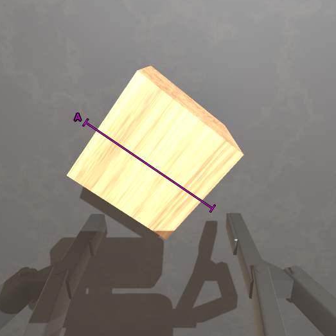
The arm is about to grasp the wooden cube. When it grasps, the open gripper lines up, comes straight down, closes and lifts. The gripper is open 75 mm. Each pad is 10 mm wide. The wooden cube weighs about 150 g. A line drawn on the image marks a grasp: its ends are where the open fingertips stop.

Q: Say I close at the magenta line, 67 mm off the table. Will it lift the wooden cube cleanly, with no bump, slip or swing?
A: No.
